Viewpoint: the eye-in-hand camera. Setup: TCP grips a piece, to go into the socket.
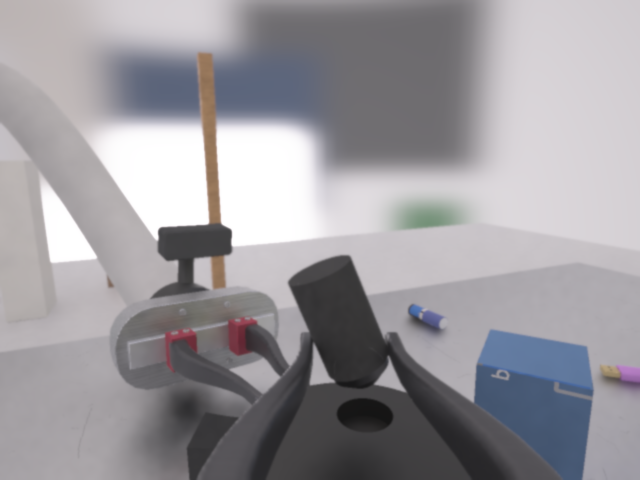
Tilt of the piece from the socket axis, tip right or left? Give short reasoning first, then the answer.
Tip at (365, 380)
30 mm back along its center line: (337, 312)
If it were straight, that would be at (366, 306)
The difference has a component of 29.1 px left
At about 2.67 px/mm, that's 29.1 / 2.67 = 10.9 mm
Its top leans asin(10.9 / 30) = 21° that way, so its tip points right
=> Right
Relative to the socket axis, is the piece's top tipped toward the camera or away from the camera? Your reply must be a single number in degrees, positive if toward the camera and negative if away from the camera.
3
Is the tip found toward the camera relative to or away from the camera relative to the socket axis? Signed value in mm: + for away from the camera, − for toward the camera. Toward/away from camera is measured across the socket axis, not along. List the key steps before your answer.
Tip at (365, 380), socket at (364, 414)
Gap along the axis ≈ 19.2 mm
Pushed straight in, it lands at (365, 424)
Its miss has a component of 10.0 px toward the camera
Scale that way ≈ 1.53 px/mm
Offset = 10.0 / 1.53 = 6.5 mm
=> -6.5
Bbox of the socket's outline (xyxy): [336, 398, 393, 432]
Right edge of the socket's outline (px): (393, 415)
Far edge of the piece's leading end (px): (365, 372)
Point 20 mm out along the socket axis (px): (365, 369)
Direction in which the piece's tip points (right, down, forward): [0.38, 0.91, 0.18]
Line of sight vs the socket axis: 56°
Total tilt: 21°
